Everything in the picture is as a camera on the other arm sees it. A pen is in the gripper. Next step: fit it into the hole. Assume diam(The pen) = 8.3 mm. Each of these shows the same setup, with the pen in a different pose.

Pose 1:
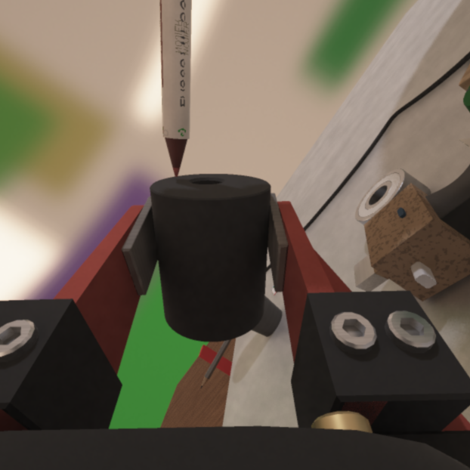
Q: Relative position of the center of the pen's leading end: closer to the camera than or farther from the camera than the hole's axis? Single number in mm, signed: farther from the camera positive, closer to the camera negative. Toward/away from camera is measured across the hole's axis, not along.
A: +4.1
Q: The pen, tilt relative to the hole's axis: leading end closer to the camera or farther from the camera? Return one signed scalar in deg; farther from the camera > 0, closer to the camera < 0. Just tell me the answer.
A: +2
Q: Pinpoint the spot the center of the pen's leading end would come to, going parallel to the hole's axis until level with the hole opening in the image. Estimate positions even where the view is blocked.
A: [176, 179]

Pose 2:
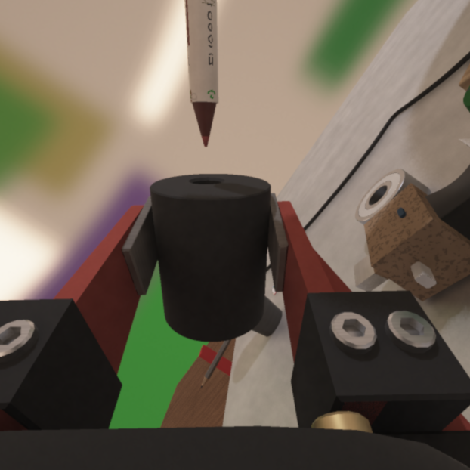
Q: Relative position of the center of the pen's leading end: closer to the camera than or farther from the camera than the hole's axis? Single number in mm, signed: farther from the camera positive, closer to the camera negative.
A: 0.0
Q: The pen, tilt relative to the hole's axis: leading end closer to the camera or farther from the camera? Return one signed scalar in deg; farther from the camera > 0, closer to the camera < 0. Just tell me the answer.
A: 0
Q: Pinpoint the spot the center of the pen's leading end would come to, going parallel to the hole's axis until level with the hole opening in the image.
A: [206, 180]

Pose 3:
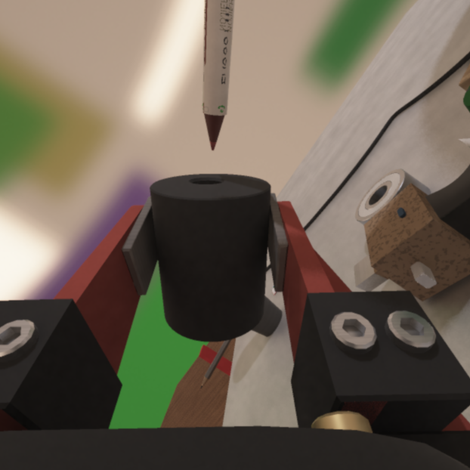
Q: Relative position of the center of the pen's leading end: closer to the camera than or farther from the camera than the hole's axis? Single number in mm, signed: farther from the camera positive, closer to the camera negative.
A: +12.7
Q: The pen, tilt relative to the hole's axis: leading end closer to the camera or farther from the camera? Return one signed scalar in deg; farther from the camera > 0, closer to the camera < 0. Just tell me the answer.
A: +11
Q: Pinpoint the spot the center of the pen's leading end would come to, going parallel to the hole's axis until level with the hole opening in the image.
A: [213, 173]
